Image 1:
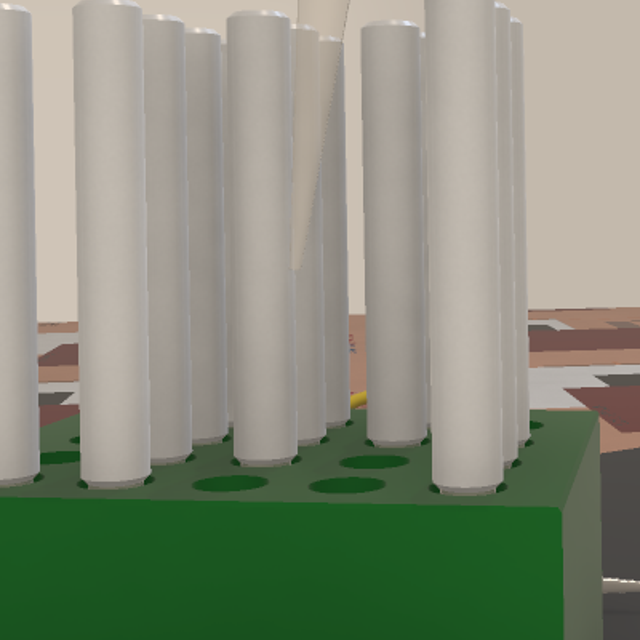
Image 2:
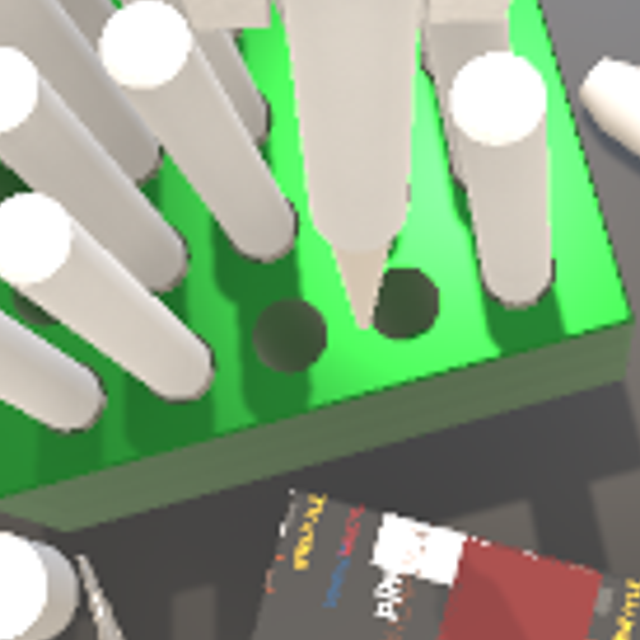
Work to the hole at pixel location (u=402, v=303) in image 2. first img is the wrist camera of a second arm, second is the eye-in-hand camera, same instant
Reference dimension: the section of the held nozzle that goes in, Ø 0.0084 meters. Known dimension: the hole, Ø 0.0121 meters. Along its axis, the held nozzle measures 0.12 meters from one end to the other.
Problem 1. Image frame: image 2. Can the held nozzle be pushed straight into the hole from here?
Not yet. Swing the held nozzle's upper end 6.5° to the left and 2.8° toward the bottom of the picture, pivoting on its leading end. Shift the held nozzle 2.1 mm to the right and 10.9 mm toward the top of the picture. Then slide it straight in.
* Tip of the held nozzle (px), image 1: x=294, y=269
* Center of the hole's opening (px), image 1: x=347, y=485
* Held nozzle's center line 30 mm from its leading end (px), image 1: x=316, y=63
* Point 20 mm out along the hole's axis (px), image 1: x=345, y=353
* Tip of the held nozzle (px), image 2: x=363, y=324
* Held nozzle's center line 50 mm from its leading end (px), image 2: x=358, y=192
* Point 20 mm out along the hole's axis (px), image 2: x=389, y=270
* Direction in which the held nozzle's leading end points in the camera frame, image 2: [0.04, 0.22, 0.98]
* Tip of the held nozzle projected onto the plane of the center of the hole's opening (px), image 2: x=389, y=372
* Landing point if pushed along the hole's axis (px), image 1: x=298, y=499
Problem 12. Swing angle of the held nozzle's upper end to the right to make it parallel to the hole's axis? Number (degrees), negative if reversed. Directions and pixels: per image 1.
-7.0
